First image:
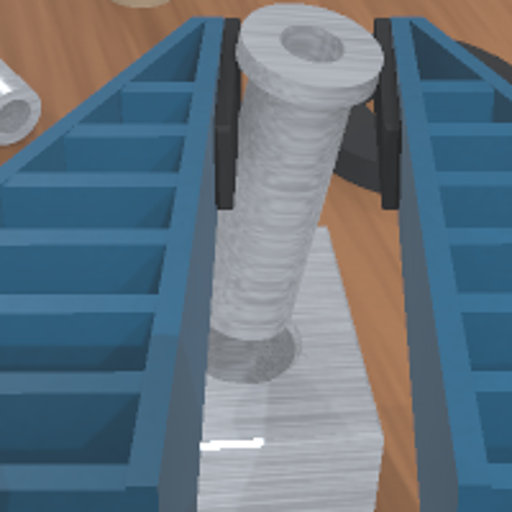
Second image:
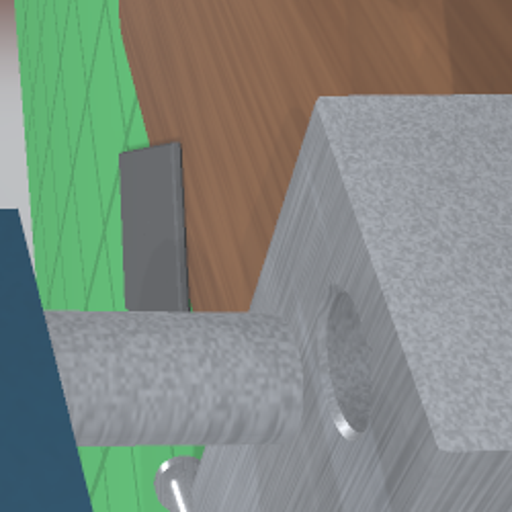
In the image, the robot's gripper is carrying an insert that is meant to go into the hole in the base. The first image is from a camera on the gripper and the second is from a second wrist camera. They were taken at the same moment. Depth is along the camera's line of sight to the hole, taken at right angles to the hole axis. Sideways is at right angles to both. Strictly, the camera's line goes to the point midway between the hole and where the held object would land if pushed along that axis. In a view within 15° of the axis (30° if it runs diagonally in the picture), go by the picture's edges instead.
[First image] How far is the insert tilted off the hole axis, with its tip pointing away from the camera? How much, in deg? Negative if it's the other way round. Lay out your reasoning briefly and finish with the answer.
If it were straight, the insert would be seen about 49° from end-on
It's seen about 48° from end-on
Its tail end leans 49 - 48 = 1° closer to the camera, so its tip points farther from the camera
Final answer: 1
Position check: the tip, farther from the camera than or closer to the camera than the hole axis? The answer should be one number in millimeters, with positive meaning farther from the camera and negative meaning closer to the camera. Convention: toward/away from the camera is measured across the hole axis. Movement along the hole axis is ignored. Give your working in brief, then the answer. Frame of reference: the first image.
The first image: tip at (243, 303), hole at (243, 340)
The second image: tip at (275, 377), hole at (342, 361)
Let g be the gap along the axis, d the offset away from the first image's camera, and s the offset to the right in the first image
s ≈ -0.3 mm
In the first image it looks 3.1 mm out along the axis: 0.74 g + 0.67 d = 3.1
In the second image it looks 1.0 mm across the axis (down is positive): -0.94 d - 0.33 s = 1.0
Solving: g = 5.1 mm, d = -1.0 mm
Final answer: -1.0
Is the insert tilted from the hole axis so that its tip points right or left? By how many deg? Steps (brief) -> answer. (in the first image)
Tip at (243, 303)
20 mm back along its center line: (292, 119)
If it were straight, that would be at (259, 111)
The difference has a component of 33.1 px right
At about 12.16 px/mm, that's 33.1 / 12.16 = 2.7 mm
Its tail end leans asin(2.7 / 20) = 8° that way, so its tip points left
Final answer: 8 deg left
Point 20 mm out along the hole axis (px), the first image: (259, 155)
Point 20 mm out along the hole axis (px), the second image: (64, 367)
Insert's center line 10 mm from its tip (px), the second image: (141, 377)
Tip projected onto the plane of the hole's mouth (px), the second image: (344, 375)
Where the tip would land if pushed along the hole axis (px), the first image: (239, 347)
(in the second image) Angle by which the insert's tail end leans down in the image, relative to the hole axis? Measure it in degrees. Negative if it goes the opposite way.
-1
